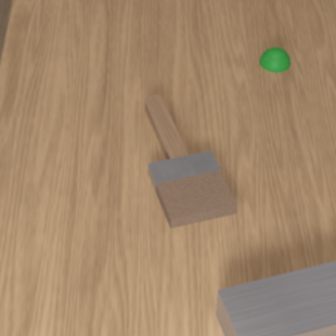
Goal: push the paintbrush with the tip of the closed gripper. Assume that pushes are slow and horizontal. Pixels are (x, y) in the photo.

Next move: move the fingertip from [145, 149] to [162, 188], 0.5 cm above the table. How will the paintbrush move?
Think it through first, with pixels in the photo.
In the photo, it goes mostly down.
The center of mass is at [182, 168].
The push's line passes left of the center of mass.
Pushing down, left of the center of mass, turns it counterclockwise.
Answer: It slides, and turns counterclockwise by about 25° (seen from above).
